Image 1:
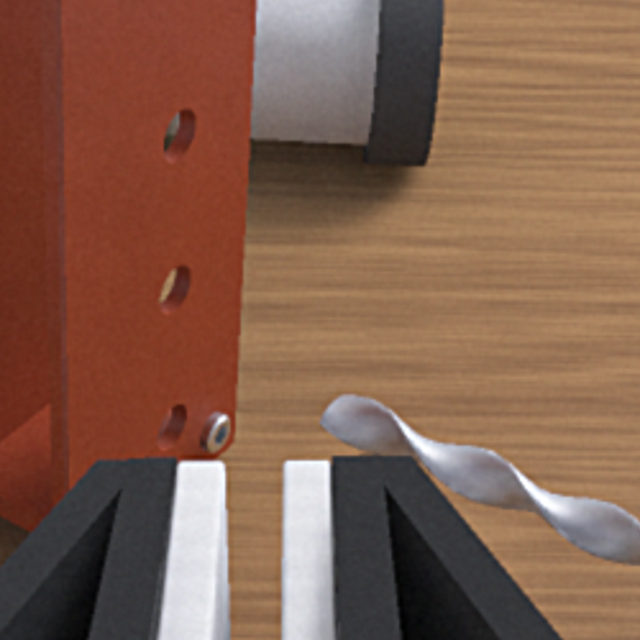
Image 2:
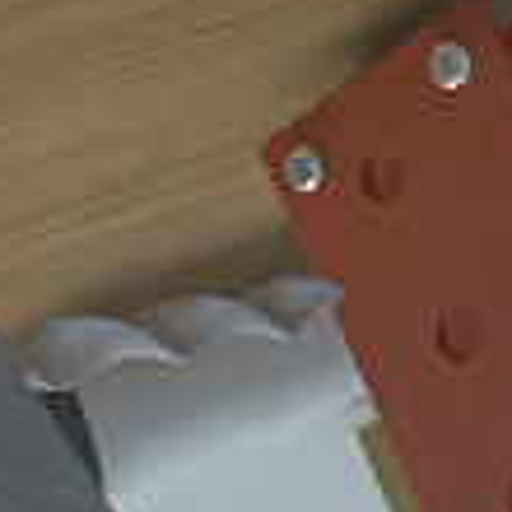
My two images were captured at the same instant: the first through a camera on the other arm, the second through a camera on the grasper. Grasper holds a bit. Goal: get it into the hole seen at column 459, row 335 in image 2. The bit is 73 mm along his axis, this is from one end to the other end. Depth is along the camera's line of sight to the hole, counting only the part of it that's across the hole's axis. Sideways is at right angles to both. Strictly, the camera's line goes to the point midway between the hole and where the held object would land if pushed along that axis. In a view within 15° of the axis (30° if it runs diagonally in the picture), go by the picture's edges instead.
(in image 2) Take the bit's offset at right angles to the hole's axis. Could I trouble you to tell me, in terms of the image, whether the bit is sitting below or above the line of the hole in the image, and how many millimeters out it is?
Above, 6.8 mm
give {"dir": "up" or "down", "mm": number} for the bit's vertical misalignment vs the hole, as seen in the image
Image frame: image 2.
{"dir": "up", "mm": 6.8}
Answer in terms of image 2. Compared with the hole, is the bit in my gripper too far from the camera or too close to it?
It's too far from the camera.
